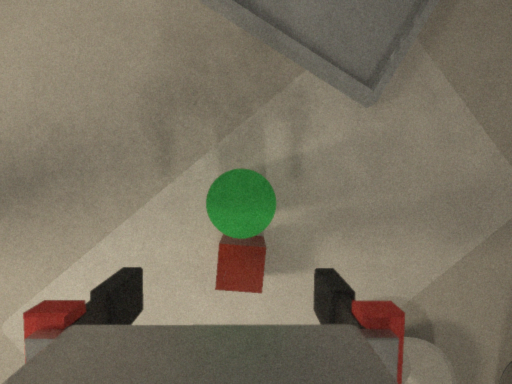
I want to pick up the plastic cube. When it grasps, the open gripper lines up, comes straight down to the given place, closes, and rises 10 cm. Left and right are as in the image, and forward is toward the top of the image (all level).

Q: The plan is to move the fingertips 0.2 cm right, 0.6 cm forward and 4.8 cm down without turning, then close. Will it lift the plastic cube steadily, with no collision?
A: No

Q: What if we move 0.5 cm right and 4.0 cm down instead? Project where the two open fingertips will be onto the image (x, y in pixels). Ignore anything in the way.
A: [174, 264] and [306, 264]

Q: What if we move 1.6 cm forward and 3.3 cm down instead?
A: [162, 243] and [301, 244]

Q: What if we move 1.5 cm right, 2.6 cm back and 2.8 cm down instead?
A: [185, 309] and [325, 309]

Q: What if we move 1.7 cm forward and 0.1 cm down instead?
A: [143, 256] and [313, 257]
